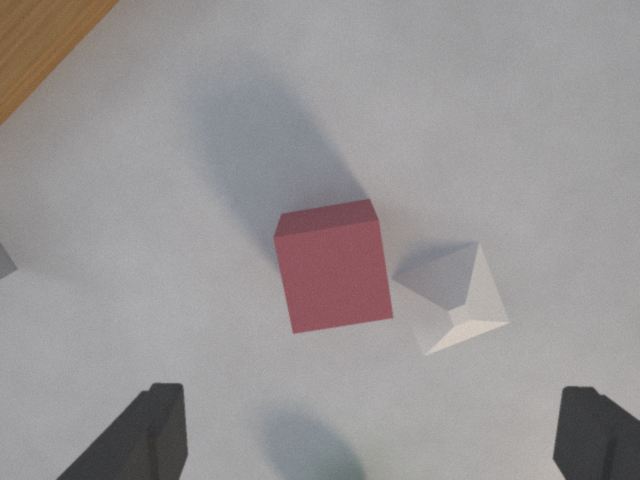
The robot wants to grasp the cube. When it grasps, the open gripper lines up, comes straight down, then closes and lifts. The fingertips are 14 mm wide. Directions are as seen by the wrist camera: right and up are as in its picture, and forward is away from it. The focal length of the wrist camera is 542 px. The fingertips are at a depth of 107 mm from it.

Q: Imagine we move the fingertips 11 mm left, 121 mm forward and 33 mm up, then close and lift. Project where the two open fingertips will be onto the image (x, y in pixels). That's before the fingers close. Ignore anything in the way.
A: (231, 247) and (404, 248)

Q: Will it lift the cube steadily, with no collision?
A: No.

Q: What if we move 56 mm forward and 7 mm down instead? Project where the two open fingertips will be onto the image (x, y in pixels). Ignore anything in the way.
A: (232, 381) and (475, 383)

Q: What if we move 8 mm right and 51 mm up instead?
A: (225, 164) and (595, 166)

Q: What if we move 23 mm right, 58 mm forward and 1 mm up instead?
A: (308, 351) and (547, 353)

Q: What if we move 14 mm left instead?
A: (114, 420) and (484, 423)

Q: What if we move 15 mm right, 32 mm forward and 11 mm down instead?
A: (274, 422) and (558, 425)
